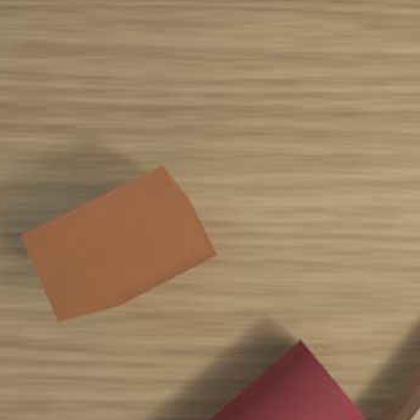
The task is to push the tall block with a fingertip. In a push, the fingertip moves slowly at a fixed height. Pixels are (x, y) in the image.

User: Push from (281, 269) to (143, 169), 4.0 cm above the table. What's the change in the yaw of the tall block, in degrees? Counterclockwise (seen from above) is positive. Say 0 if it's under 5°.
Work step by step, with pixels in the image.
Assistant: In the image, it goes mostly left.
The center of mass is at (136, 247). Projected to the push's height, it's at (131, 246).
The push's line passes above the center of mass.
Pushing left, above the center of mass, turns it counterclockwise.
Answer: 61
